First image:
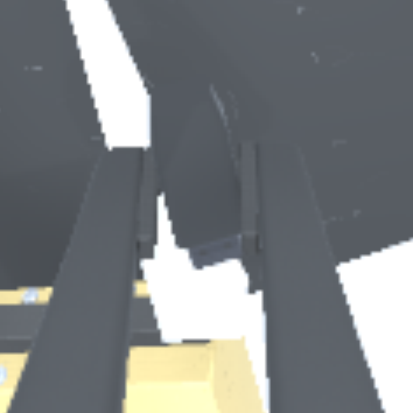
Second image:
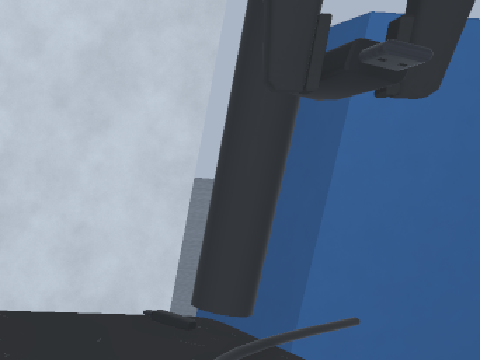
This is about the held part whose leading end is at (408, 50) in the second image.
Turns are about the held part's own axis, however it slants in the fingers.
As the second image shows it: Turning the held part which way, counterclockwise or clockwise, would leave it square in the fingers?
counterclockwise

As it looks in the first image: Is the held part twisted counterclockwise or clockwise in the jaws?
counterclockwise
